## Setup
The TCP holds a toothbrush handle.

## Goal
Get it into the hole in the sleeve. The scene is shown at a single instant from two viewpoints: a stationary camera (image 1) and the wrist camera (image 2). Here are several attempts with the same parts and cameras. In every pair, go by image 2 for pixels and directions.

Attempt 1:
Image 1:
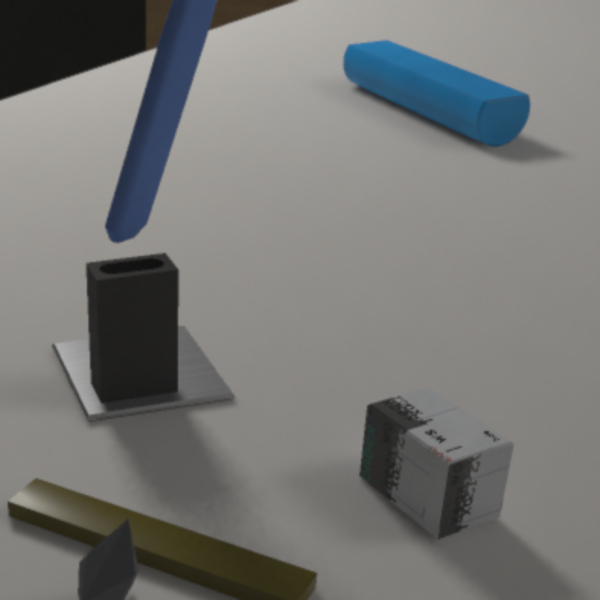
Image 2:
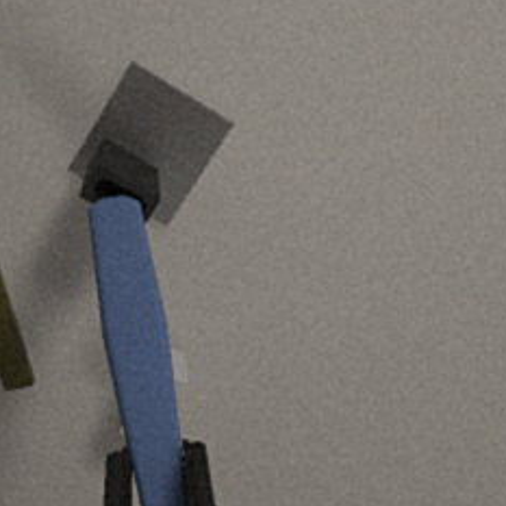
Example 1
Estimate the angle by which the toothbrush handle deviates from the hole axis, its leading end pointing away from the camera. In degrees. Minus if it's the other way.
-15

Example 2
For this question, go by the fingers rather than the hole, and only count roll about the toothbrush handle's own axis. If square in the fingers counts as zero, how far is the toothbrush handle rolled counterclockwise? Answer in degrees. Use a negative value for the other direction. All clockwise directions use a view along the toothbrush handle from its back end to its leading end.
-1

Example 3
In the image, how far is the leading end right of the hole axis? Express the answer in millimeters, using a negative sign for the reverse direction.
-2.0

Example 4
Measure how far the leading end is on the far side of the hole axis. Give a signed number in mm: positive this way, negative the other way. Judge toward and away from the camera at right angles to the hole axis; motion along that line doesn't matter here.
-1.4
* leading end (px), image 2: [113, 201]

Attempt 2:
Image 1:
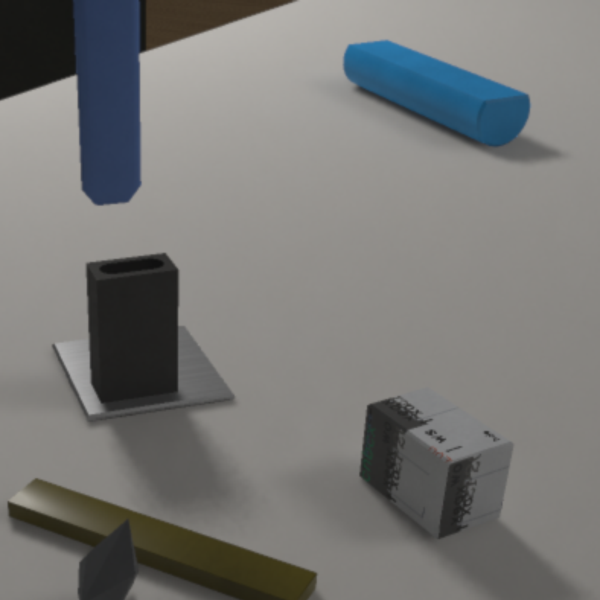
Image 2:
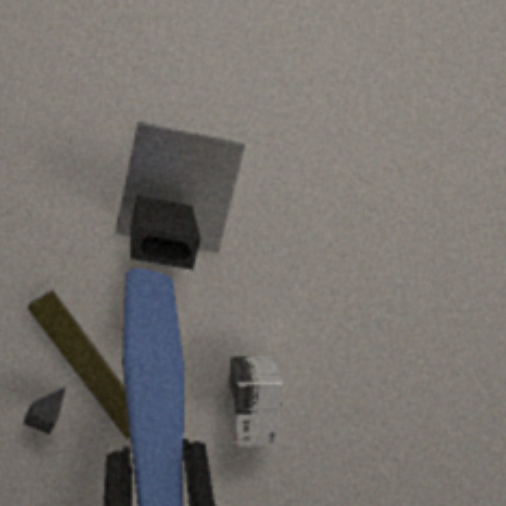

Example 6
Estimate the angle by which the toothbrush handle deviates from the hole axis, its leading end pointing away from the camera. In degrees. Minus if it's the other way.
0

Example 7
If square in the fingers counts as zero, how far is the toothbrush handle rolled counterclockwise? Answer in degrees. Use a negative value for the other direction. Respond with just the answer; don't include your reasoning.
-19

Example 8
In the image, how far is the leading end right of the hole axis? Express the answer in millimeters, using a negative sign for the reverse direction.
-6.2

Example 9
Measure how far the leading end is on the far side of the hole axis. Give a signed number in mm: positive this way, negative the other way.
0.8
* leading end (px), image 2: [149, 274]

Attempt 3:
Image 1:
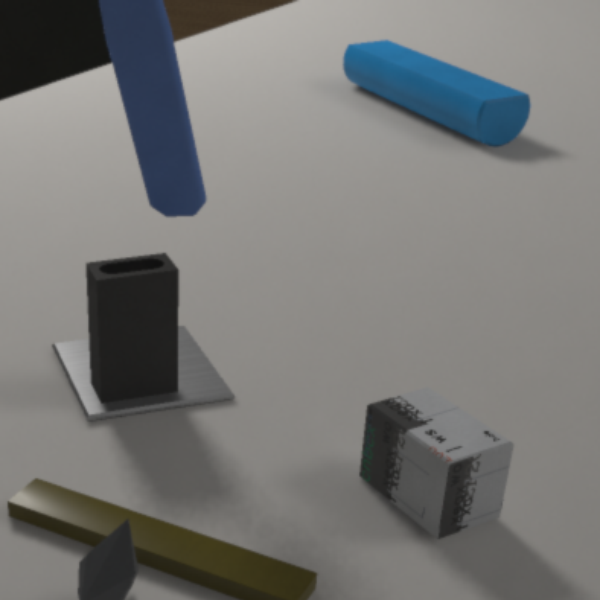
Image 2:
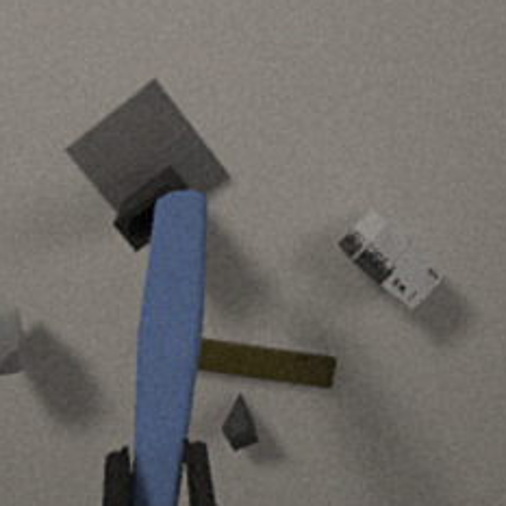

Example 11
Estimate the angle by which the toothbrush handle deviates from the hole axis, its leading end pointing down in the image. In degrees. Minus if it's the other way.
-24

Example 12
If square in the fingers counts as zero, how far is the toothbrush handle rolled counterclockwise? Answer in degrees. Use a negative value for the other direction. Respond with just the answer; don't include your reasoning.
5

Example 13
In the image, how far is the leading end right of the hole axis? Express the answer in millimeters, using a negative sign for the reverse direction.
10.1

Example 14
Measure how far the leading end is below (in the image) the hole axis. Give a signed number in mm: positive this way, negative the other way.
-10.1
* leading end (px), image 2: [182, 195]

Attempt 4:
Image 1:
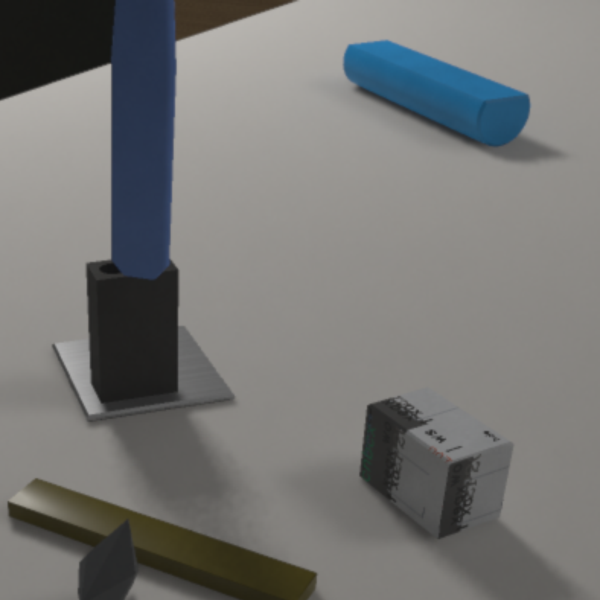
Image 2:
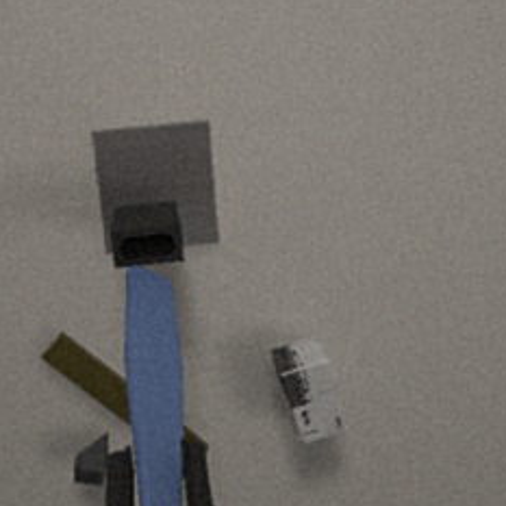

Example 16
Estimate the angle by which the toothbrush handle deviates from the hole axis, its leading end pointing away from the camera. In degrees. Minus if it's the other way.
-6

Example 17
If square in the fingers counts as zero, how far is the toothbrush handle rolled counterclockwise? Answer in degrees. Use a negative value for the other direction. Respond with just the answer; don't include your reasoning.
-31

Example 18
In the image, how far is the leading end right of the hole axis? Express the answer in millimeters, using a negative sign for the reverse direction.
0.4

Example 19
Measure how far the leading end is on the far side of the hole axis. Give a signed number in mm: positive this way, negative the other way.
9.0
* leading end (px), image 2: [149, 274]
